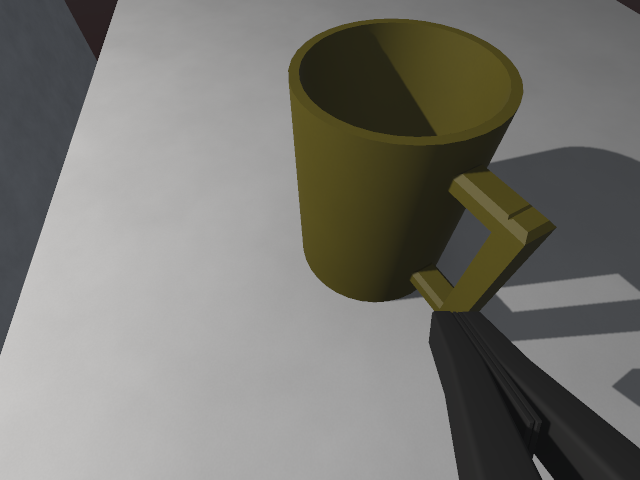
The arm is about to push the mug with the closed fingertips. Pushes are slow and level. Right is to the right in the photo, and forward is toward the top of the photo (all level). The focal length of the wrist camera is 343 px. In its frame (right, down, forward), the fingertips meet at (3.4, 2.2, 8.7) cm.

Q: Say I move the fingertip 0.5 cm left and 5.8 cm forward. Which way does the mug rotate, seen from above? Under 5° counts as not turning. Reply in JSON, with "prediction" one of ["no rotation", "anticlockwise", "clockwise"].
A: {"prediction": "no rotation"}

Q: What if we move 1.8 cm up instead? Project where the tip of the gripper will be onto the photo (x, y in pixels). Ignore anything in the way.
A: (480, 298)

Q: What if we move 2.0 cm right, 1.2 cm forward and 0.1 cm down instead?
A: (518, 287)

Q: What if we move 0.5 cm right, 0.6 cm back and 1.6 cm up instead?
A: (509, 328)
